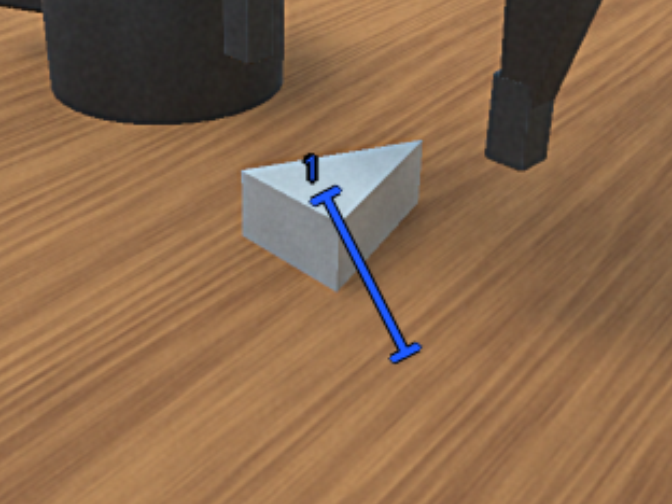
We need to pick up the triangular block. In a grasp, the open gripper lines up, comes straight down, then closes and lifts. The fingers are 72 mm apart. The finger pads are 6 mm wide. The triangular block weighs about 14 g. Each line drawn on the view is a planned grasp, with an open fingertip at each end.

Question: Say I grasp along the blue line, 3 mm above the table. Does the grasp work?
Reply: Yes
